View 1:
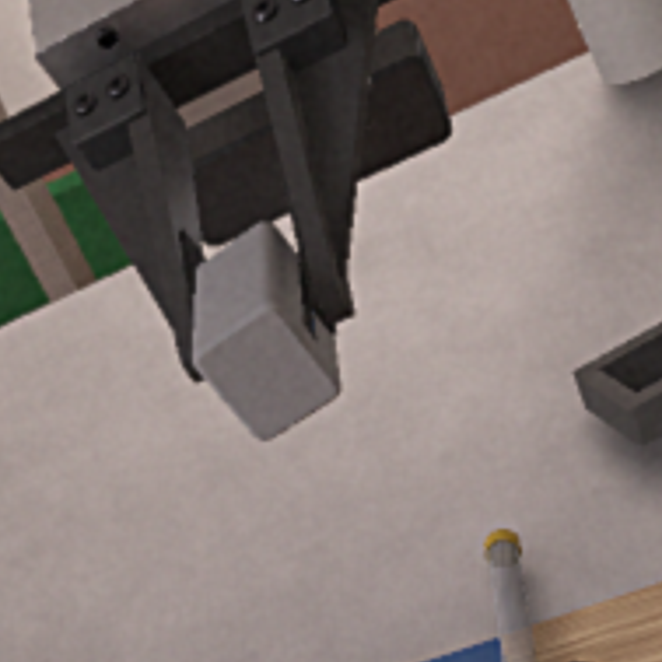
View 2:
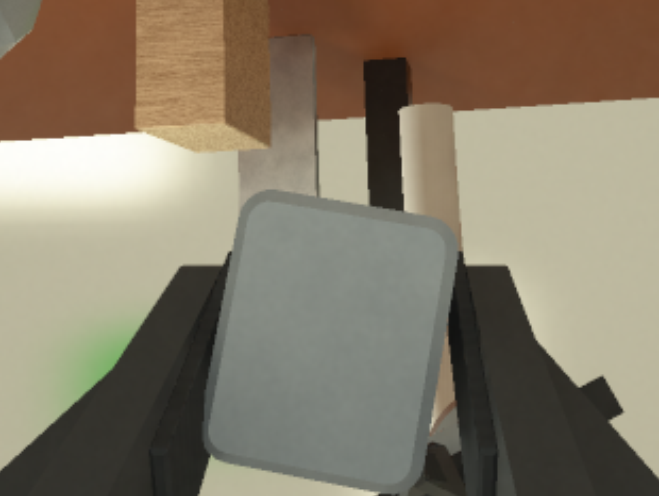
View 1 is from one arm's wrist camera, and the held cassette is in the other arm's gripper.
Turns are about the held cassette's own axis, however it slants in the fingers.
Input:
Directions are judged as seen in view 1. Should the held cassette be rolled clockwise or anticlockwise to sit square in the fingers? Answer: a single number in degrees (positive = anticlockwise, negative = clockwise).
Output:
-9.8
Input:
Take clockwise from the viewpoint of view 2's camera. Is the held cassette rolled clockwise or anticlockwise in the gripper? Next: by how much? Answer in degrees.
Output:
Clockwise, 9.8°
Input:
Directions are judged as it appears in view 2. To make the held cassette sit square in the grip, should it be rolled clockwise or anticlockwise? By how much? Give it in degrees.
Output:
Anticlockwise, 9.8°
